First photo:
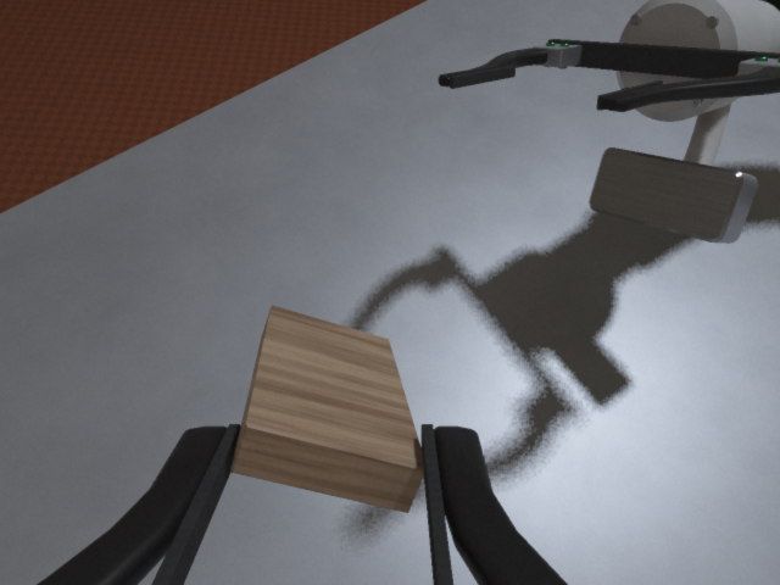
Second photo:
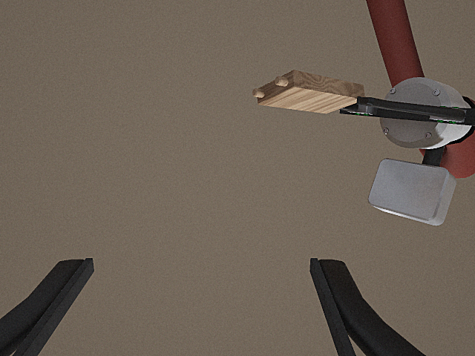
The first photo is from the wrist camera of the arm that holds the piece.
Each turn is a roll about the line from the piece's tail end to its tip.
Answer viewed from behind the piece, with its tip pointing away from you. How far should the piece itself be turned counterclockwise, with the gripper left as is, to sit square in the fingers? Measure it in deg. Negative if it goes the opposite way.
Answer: 20
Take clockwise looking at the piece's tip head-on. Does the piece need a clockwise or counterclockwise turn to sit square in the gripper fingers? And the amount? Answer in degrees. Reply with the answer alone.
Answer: clockwise, 20 degrees
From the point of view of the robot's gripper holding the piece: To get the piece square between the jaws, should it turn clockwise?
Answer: no
